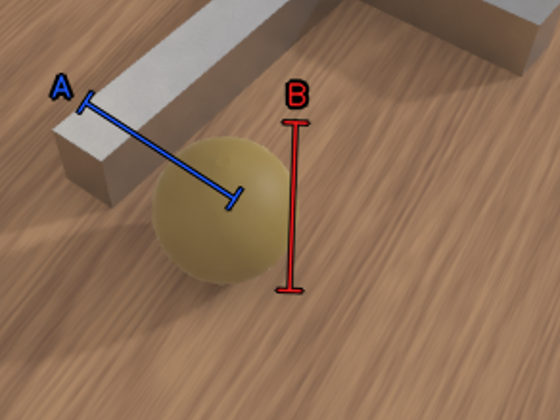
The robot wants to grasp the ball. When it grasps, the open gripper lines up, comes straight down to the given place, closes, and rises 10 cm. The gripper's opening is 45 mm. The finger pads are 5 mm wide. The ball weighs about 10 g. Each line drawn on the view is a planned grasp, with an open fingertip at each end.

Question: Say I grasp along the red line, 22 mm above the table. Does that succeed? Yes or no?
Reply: No
